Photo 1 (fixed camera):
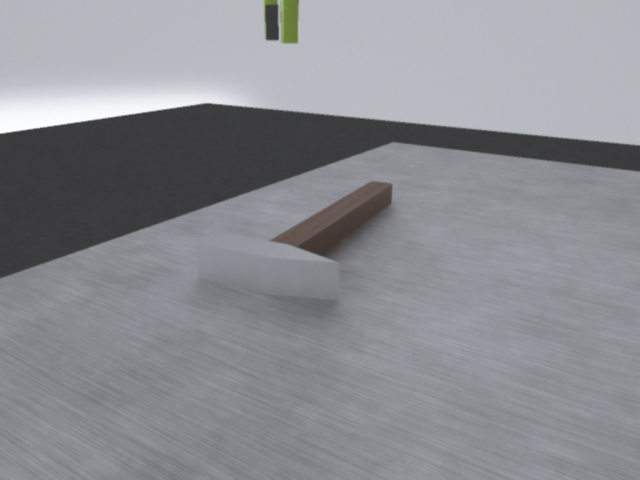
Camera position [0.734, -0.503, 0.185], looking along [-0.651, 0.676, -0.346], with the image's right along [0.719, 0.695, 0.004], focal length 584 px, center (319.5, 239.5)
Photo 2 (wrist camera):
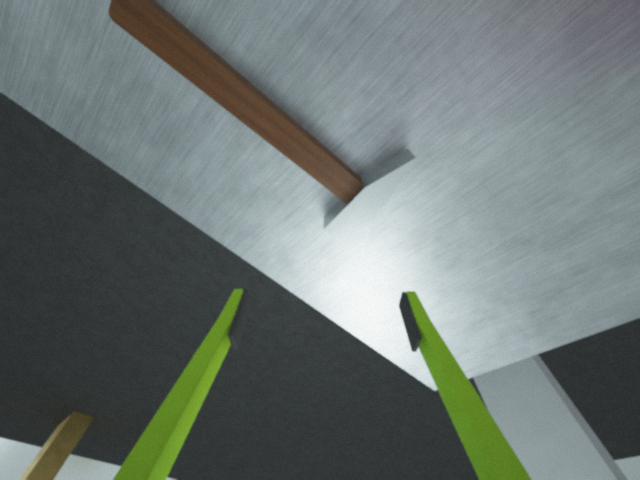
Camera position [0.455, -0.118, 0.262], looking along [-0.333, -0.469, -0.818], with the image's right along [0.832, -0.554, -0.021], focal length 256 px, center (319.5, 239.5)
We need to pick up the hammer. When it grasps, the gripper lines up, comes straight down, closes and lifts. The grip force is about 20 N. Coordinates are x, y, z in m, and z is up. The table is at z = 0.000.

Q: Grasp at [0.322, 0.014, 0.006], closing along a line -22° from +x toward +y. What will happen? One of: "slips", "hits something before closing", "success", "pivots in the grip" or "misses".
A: hits something before closing
